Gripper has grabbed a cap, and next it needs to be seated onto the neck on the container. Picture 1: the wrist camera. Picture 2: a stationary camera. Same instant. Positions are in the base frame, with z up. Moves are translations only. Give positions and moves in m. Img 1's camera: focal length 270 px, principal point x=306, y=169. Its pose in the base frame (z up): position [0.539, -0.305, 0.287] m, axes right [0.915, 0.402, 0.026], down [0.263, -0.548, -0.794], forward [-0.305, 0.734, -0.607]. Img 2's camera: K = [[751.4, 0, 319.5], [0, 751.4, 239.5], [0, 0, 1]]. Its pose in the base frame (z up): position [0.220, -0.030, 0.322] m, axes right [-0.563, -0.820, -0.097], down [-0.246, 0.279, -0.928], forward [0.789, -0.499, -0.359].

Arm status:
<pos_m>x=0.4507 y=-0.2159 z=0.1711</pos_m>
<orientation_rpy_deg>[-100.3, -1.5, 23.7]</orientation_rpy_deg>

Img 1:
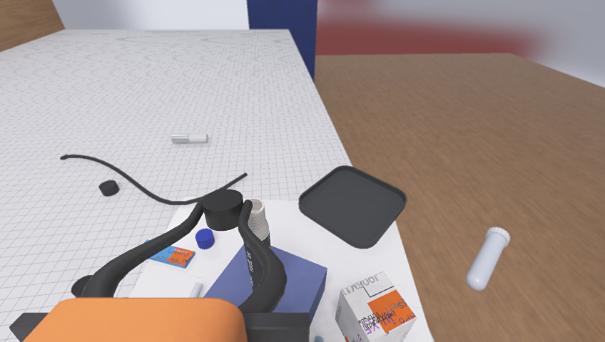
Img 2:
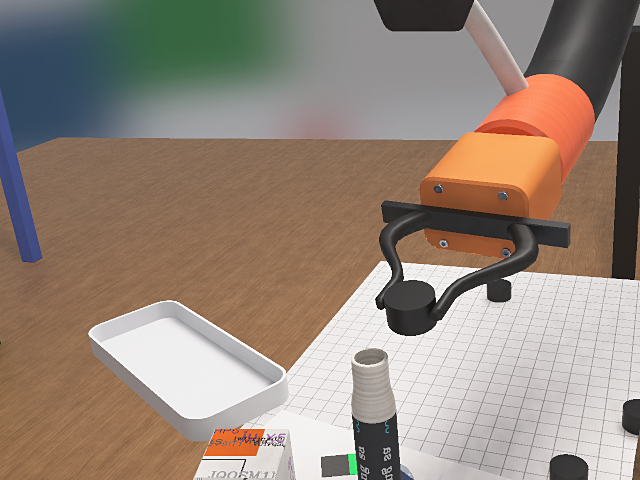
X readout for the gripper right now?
0.4507
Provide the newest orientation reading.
[-100.3, -1.5, 23.7]
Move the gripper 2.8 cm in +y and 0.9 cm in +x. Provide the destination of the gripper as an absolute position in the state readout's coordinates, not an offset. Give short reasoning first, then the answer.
Now at x=0.4507 y=-0.2159 z=0.1711
Move by x=0.0090 y=0.0280 z=0.0000
x: 0.4507 + 0.0090 = 0.4597
y: -0.2159 + 0.0280 = -0.1879
z: 0.1711 + 0.0000 = 0.1711
Final answer: x=0.4597 y=-0.1879 z=0.1711
